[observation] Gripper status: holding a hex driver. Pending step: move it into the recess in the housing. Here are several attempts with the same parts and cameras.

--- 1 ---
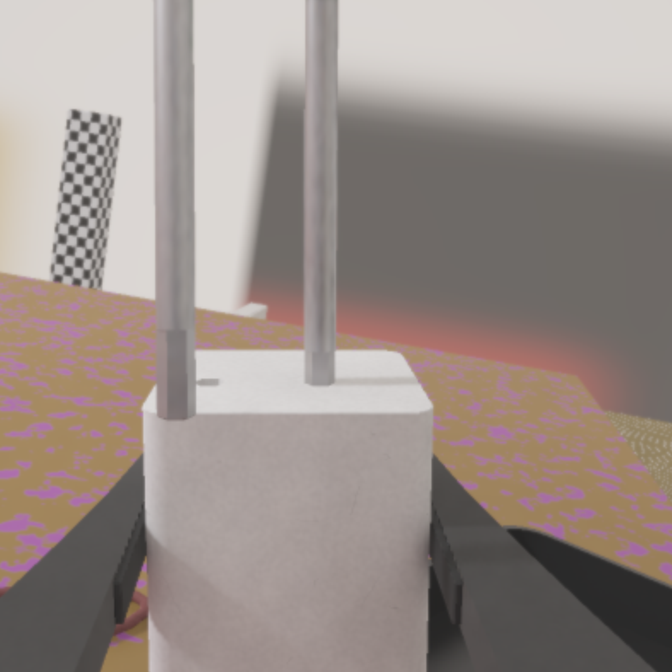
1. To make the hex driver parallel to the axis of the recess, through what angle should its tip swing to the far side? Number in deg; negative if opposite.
5

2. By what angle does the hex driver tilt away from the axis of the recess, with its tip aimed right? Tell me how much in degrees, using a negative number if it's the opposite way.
-1

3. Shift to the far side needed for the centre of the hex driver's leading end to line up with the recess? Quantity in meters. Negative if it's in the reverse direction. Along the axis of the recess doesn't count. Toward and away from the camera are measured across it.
0.022
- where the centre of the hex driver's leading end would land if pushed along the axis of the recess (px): [176, 435]
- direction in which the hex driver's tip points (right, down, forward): [0.00, 1.00, 0.05]
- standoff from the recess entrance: 0.002 m

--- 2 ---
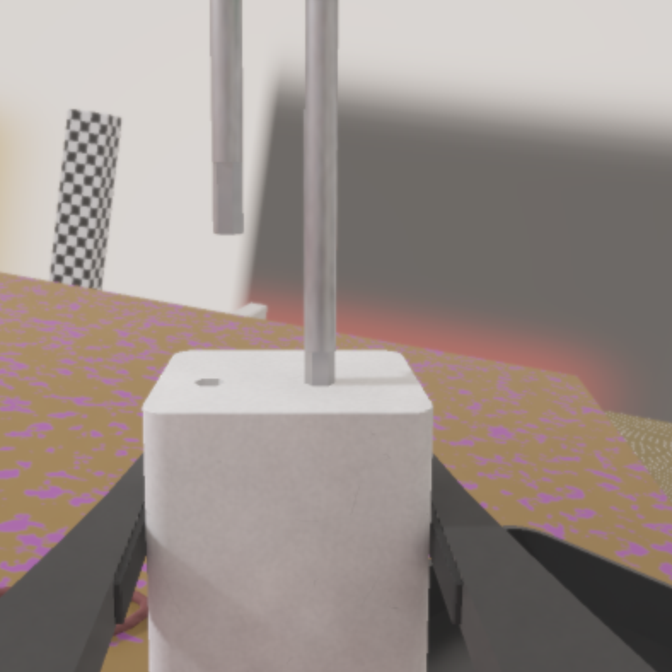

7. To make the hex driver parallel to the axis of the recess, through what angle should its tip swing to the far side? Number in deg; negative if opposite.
0

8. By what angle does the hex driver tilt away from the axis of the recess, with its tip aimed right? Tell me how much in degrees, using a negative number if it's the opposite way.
0

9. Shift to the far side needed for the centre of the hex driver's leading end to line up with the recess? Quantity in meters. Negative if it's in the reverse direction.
-0.003
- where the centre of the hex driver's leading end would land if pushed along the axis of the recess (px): [229, 377]
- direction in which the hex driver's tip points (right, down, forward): [0.00, 0.99, 0.14]
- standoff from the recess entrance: 0.021 m

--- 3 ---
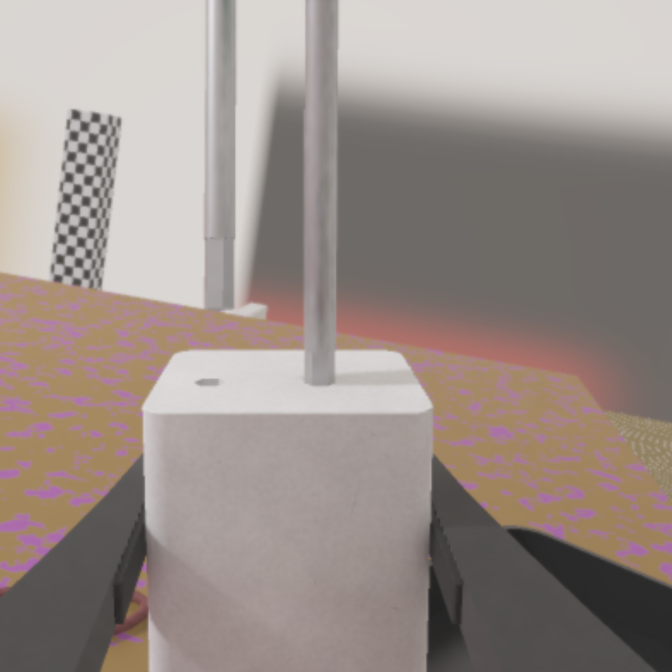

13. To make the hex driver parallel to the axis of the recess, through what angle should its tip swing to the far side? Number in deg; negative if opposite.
12

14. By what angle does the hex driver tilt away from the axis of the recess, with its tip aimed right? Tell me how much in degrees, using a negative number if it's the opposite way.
-1

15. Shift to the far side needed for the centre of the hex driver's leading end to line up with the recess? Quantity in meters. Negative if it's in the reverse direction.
-0.001
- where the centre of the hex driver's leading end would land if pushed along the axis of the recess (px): [219, 380]
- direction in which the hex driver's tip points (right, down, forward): [0.00, 1.00, -0.08]
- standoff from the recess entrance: 0.010 m

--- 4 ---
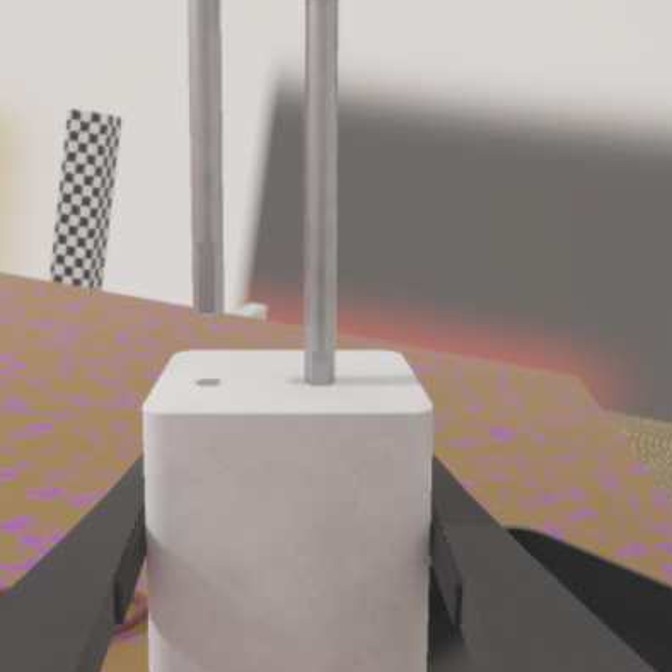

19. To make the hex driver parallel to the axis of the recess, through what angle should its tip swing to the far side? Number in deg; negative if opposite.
0

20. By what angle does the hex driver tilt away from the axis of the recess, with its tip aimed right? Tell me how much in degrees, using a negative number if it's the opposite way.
0

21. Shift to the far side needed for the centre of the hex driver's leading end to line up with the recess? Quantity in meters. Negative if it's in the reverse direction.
0.000
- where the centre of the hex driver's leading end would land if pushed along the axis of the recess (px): [209, 382]
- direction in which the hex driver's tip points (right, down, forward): [0.00, 0.99, 0.14]
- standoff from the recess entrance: 0.010 m

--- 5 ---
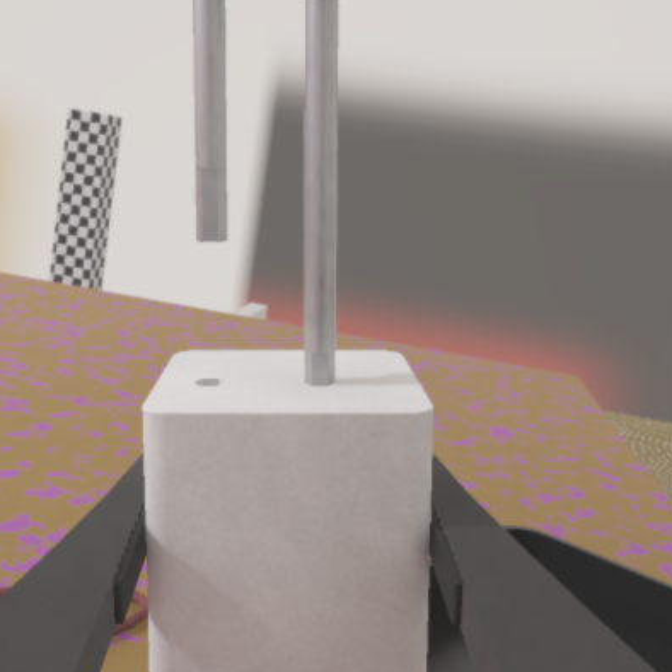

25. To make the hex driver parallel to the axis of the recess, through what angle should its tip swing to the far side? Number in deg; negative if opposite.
2

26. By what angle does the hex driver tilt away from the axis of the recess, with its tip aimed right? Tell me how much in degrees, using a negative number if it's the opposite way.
0

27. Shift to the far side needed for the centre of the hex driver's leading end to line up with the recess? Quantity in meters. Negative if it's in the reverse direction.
-0.001
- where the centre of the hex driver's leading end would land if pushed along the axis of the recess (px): [213, 379]
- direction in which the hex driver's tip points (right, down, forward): [0.00, 0.99, 0.11]
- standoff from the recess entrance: 0.020 m

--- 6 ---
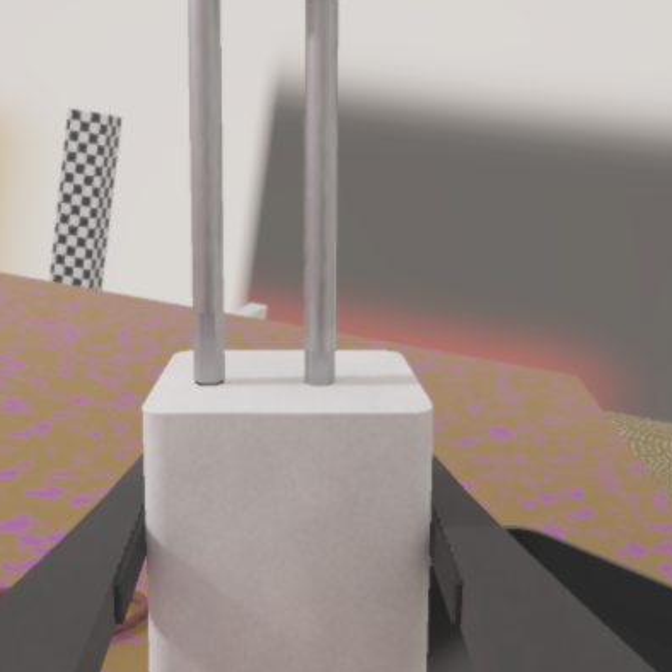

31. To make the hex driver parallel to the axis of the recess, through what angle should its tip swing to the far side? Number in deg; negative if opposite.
0

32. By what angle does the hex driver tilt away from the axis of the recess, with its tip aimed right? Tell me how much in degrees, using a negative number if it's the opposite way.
0

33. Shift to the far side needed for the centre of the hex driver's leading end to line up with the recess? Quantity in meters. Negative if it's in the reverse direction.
0.000
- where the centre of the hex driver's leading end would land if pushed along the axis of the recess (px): [209, 382]
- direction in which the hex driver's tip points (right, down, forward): [0.00, 0.99, 0.13]
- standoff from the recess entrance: 0.000 m

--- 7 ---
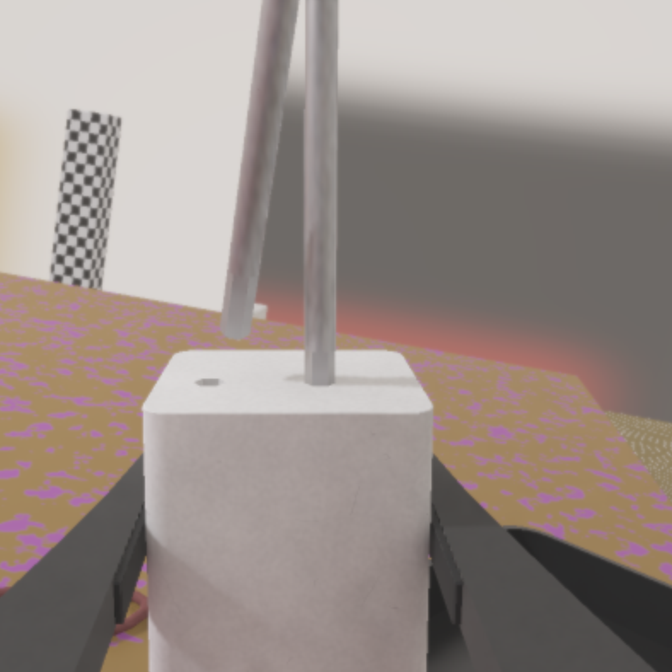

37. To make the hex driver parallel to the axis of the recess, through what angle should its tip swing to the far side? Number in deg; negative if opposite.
-19

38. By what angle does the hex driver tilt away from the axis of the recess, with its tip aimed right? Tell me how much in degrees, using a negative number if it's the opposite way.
-7

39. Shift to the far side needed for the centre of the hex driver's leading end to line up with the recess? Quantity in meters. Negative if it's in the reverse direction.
-0.002
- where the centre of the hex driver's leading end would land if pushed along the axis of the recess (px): [234, 378]
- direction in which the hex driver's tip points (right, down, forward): [-0.15, 0.89, 0.43]
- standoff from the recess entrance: 0.007 m

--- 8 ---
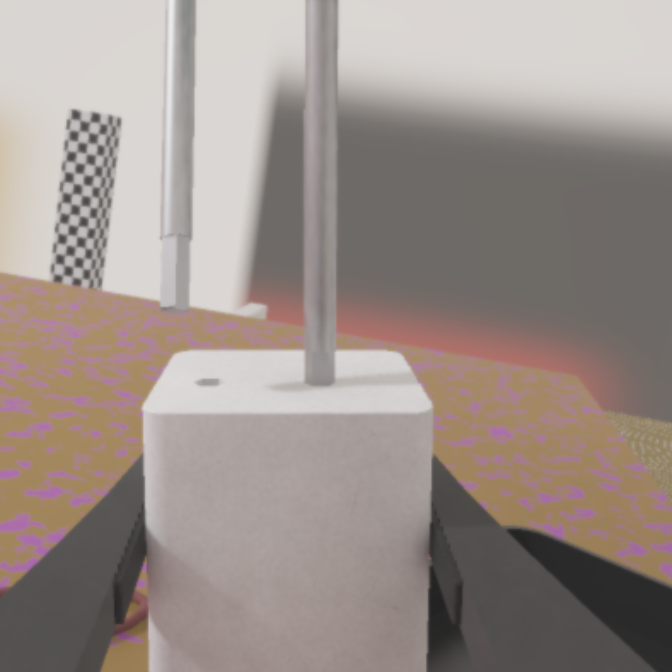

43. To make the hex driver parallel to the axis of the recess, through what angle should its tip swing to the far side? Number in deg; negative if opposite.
21

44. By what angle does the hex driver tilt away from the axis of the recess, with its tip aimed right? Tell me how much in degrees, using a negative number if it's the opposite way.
-2

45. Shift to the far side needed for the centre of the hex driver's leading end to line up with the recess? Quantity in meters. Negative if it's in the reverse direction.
0.003
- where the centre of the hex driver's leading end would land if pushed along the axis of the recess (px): [176, 389]
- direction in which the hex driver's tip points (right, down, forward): [0.01, 0.98, -0.22]
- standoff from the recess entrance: 0.011 m
